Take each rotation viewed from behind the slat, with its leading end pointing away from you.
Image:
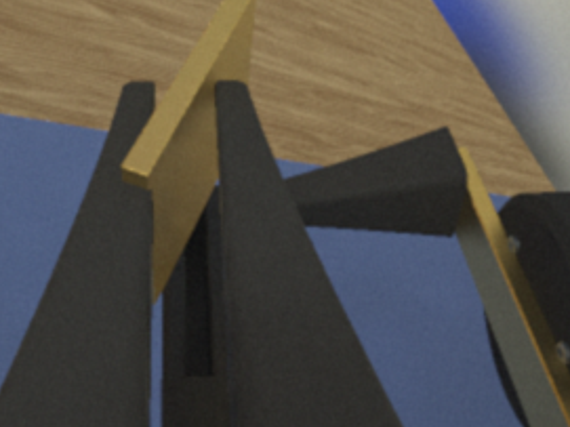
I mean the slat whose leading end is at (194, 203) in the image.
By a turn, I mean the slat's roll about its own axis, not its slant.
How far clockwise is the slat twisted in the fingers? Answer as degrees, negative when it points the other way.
24
